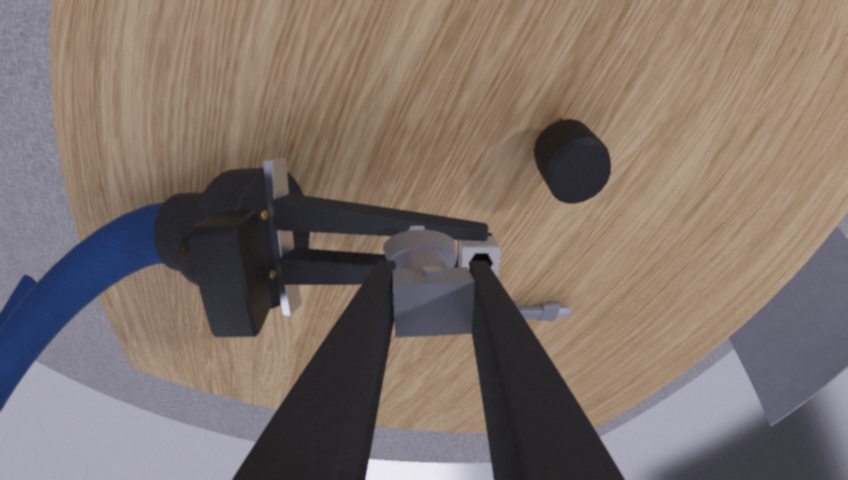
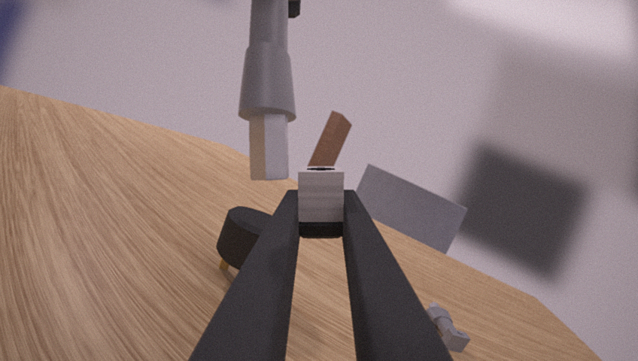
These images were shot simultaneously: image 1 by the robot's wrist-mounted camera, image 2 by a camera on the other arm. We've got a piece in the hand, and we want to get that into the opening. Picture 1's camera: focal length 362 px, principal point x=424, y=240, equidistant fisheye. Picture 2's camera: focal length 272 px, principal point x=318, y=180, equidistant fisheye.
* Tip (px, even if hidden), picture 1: x=417, y=236
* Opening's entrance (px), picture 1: x=480, y=263
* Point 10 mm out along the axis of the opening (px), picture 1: x=484, y=272
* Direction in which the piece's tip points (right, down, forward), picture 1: [-0.08, -0.29, 0.96]
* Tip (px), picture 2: x=270, y=179
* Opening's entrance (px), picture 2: x=320, y=168
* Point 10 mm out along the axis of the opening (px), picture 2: x=320, y=141
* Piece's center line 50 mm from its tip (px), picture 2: x=270, y=5
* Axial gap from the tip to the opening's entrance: 1 mm
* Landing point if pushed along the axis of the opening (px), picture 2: x=270, y=181
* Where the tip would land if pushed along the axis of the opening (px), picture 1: x=417, y=235
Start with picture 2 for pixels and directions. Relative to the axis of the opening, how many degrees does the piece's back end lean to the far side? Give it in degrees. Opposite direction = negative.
+4.3
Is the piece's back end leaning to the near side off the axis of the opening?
No
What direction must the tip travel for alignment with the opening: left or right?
Right
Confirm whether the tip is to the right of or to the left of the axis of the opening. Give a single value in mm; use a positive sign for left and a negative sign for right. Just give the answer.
+15
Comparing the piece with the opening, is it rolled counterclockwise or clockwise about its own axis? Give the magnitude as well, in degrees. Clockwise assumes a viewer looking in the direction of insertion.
0.0 deg
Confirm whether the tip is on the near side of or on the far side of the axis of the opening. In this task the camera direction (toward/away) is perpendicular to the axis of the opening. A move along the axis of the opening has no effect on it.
Near side
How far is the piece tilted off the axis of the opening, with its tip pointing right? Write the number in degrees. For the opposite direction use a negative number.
+1.0
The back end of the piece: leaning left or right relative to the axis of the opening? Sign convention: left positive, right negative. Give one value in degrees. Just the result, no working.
+1.0
